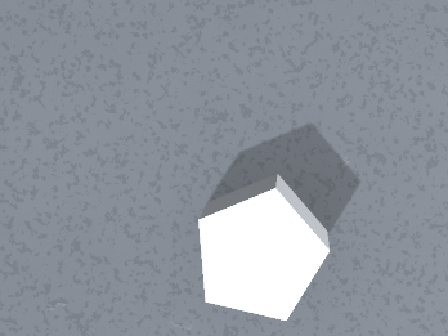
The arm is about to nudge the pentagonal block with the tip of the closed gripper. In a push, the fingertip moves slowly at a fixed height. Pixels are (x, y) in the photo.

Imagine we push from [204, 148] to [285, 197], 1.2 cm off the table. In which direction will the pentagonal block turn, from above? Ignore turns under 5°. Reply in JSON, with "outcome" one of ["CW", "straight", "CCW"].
{"outcome": "CW"}
